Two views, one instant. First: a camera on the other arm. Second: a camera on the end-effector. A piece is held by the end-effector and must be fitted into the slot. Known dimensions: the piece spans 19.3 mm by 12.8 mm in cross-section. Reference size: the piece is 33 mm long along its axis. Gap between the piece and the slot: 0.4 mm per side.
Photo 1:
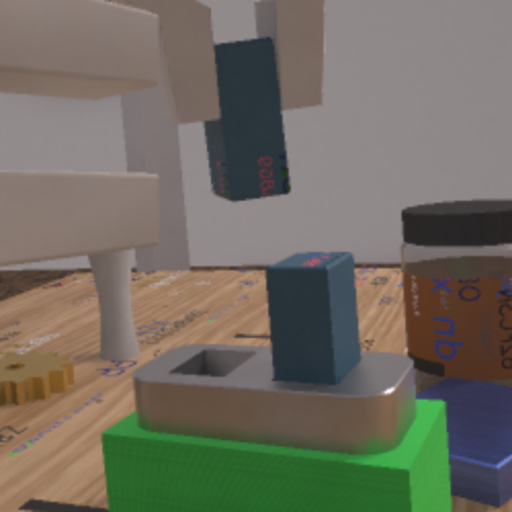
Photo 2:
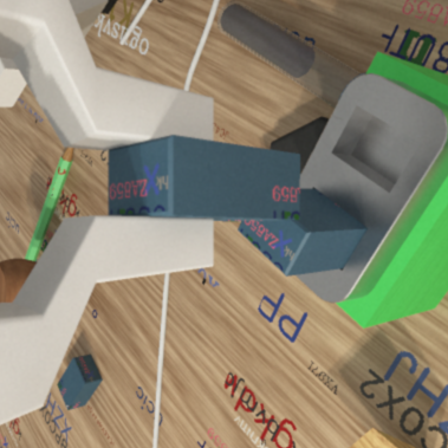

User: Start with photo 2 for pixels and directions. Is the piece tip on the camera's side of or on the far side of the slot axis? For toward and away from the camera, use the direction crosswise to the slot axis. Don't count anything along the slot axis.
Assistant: far side
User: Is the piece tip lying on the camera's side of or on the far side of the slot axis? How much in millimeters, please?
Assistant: far side, 1.5 mm
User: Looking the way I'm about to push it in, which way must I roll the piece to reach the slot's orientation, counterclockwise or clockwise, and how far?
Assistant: Clockwise, 35.3°.
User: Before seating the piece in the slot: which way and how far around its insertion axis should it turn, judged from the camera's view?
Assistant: clockwise 35.3°
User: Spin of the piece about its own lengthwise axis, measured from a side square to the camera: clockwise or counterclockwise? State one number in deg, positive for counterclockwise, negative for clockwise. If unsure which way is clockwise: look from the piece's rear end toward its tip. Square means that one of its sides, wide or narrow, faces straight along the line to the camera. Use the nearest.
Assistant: 7.1
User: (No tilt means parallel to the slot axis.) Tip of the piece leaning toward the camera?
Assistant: Yes
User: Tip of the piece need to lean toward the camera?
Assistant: No
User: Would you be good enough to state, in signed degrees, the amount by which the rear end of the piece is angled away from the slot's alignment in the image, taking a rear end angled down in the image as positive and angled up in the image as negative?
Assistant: -2.4°
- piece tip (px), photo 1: (250, 194)
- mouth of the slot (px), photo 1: (214, 362)
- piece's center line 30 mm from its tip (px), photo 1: (233, 57)
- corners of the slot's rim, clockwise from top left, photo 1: (166, 373), (205, 349), (258, 351), (224, 377)
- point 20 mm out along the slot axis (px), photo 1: (206, 275)
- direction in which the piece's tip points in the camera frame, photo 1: [0.14, 0.98, 0.11]
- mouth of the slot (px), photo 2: (372, 148)
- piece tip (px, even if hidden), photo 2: (265, 190)
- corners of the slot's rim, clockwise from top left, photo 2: (356, 105), (420, 143), (389, 193), (331, 152)
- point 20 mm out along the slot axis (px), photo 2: (325, 142)
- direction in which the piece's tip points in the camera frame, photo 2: [0.77, 0.00, 0.64]
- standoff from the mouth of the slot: 37.3 mm
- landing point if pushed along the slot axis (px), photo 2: (362, 191)
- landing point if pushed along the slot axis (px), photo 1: (263, 360)
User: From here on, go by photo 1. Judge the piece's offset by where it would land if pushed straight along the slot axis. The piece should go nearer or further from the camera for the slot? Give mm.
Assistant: Further, 0.9 mm.
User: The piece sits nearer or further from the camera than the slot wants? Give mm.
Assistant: Nearer, 0.9 mm.
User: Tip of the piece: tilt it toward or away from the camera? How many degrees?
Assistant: Toward, 1.7°
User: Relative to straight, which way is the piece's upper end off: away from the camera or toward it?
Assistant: Its upper end is off toward the camera.
